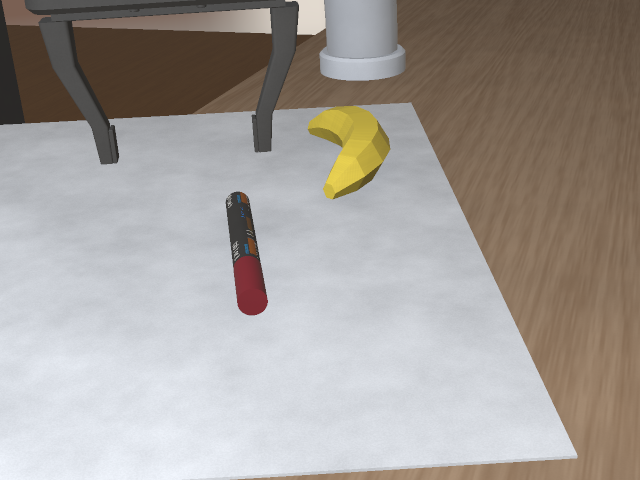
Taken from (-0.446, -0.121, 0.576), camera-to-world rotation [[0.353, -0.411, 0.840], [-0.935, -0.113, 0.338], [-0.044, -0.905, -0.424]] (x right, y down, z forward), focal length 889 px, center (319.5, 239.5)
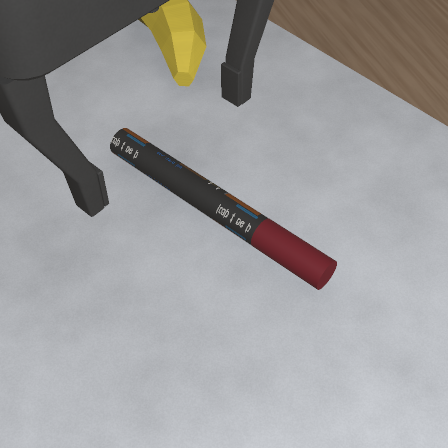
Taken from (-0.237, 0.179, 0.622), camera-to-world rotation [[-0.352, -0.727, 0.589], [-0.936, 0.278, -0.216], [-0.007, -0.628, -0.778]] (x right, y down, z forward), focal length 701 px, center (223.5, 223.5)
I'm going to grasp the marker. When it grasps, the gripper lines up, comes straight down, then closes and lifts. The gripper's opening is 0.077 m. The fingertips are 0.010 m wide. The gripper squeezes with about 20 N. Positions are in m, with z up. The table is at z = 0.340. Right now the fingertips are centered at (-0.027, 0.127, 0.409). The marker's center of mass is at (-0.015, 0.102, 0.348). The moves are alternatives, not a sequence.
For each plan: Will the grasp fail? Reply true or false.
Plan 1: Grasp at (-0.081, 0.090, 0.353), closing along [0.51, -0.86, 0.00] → true
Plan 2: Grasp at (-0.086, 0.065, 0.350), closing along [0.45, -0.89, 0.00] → true
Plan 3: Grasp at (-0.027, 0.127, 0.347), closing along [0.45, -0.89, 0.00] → false
